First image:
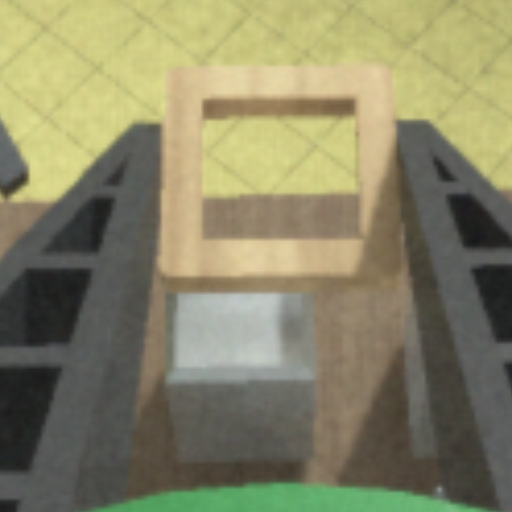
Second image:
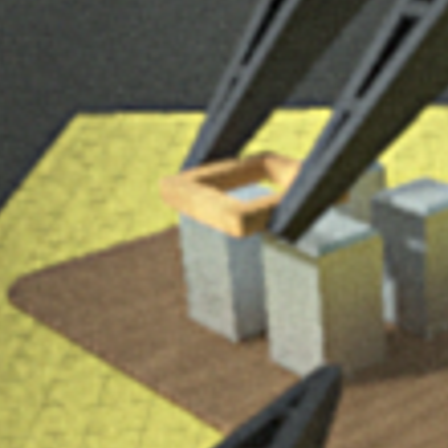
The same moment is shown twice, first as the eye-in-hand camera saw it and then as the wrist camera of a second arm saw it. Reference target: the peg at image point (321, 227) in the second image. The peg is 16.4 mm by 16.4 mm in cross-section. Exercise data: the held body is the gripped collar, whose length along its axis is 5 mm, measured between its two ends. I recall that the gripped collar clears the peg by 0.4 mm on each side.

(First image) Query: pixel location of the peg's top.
[239, 305]

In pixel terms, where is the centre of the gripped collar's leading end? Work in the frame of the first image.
[280, 186]

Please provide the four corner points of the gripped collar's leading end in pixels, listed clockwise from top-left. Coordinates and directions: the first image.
[168, 88], [389, 85], [400, 292], [162, 294]

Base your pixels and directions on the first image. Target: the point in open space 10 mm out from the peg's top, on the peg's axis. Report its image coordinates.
[236, 268]

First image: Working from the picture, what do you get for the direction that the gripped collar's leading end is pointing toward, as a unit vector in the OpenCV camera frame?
[0.03, 0.54, 0.84]

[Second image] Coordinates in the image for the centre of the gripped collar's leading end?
[256, 203]

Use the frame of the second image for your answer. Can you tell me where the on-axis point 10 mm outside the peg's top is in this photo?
[318, 179]

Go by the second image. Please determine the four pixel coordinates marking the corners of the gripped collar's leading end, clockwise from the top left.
[159, 203], [270, 171], [353, 202], [241, 239]

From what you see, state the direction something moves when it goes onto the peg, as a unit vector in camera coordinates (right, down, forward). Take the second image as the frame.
[-0.01, 0.91, 0.42]

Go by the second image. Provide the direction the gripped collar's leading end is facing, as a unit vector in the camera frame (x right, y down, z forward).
[-0.01, 0.91, 0.42]

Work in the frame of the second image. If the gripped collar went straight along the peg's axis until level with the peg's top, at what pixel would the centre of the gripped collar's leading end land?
[259, 237]

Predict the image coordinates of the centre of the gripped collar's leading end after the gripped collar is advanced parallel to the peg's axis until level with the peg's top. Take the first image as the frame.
[280, 213]

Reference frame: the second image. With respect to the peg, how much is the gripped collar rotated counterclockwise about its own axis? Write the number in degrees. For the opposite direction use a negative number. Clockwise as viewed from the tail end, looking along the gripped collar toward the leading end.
-1

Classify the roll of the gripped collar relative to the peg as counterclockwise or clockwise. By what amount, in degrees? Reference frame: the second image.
1° clockwise

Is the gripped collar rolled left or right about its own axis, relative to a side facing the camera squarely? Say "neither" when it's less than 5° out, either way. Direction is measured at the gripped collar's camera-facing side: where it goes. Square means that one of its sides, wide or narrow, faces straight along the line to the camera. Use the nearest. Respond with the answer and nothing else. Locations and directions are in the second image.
Right

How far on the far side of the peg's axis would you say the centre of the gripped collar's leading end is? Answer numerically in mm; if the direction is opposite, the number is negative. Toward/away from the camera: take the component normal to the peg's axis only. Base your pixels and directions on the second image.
-2.9

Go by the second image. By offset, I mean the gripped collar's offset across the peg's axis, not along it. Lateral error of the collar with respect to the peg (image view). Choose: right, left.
Left

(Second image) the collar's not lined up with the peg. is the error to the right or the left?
to the left
